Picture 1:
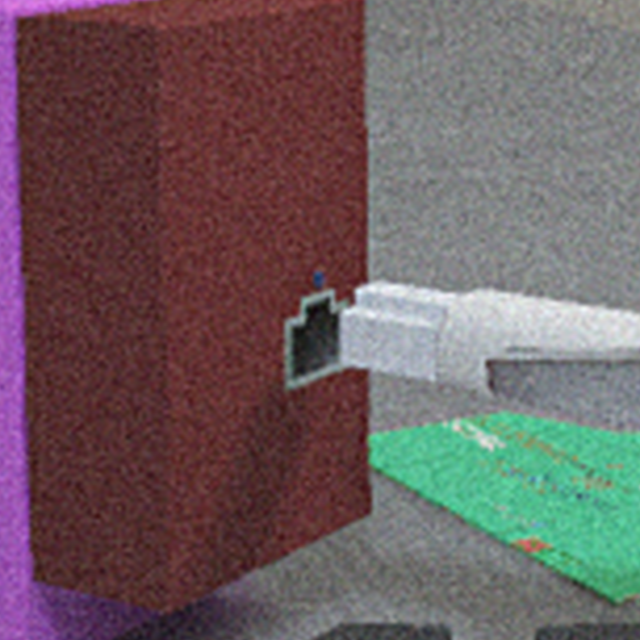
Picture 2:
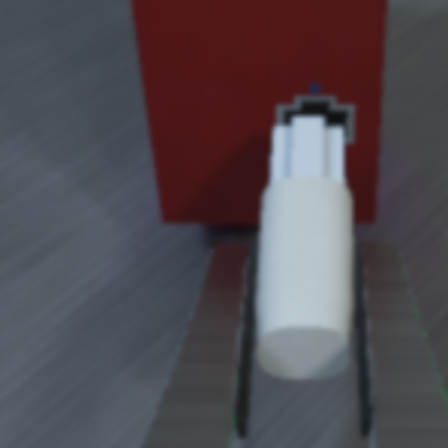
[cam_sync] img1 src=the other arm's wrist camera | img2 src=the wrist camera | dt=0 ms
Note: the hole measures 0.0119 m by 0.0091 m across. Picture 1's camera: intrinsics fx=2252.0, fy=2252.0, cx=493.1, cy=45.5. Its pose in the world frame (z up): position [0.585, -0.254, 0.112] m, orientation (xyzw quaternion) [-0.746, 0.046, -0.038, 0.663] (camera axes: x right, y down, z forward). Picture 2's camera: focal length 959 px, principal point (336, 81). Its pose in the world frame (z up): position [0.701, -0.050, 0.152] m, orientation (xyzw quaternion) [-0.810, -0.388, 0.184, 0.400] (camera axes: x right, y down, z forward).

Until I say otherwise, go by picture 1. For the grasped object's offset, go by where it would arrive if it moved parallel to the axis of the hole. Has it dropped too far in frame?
No
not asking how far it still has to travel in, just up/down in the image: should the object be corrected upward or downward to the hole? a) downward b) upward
a
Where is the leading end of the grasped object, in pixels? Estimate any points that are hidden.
(365, 328)
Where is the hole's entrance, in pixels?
(318, 344)
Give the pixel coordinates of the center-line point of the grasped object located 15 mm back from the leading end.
(465, 345)
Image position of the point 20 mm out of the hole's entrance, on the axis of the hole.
(448, 364)
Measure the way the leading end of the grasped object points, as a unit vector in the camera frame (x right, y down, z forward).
[-0.85, -0.07, 0.52]
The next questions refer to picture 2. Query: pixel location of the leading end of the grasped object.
(308, 140)
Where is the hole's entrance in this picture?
(315, 124)
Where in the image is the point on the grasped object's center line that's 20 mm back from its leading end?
(306, 226)
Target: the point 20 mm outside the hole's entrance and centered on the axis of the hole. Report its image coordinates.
(315, 202)
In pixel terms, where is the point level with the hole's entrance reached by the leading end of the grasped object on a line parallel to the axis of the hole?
(309, 110)
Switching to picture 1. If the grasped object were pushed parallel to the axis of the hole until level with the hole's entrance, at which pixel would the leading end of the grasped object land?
(312, 320)
